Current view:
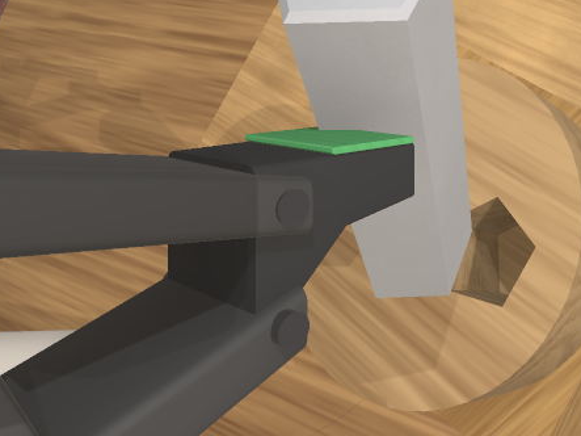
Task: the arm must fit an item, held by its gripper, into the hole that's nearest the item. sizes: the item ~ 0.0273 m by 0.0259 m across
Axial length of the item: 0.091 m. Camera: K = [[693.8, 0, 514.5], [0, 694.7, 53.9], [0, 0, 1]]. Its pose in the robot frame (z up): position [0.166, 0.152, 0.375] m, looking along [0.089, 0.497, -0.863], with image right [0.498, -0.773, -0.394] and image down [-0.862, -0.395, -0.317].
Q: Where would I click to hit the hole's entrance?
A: [484, 251]
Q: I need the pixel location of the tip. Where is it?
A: [416, 252]
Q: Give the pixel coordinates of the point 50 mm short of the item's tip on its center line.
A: [389, 127]
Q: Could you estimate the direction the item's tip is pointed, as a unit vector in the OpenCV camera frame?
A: [0.00, 0.68, 0.73]
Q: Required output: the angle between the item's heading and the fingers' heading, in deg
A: 55°
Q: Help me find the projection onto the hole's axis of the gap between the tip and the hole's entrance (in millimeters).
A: 40 mm
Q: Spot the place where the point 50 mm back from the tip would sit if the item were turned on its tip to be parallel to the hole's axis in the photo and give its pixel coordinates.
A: [272, 232]
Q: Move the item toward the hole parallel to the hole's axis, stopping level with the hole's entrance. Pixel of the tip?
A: [486, 262]
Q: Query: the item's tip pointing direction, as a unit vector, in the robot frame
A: [-0.52, 0.10, -0.85]
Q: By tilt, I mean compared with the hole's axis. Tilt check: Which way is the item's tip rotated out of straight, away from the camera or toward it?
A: The tip is rotated 20° away from the camera.
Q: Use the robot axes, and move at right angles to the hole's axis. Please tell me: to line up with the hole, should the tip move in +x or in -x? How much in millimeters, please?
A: +x, 2 mm
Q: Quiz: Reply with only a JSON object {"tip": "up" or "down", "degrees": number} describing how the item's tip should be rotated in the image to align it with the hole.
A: {"tip": "up", "degrees": 26}
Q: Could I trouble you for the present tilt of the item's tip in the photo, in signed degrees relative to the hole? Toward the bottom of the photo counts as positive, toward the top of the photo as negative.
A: +26°
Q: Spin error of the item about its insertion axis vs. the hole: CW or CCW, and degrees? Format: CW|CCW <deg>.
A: CCW 22
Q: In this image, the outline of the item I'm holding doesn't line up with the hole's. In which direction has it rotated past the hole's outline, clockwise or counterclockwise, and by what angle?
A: Counterclockwise, 22°.
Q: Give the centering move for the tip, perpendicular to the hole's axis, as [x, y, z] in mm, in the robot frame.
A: [2.0, 2.2, 0.0]
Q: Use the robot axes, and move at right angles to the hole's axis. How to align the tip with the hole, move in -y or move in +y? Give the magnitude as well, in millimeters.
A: +y, 2 mm
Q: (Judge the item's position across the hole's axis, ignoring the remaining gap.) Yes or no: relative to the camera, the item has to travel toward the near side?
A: No
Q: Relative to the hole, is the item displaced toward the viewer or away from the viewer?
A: Toward the viewer
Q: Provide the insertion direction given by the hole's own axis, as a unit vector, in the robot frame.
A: [0.00, 0.00, -1.00]
